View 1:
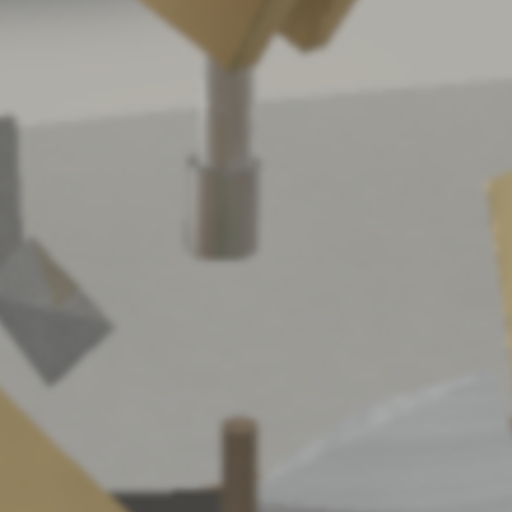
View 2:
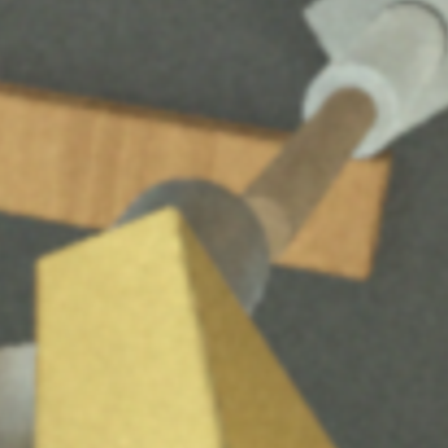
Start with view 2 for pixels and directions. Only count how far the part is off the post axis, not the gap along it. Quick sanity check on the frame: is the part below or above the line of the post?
Above
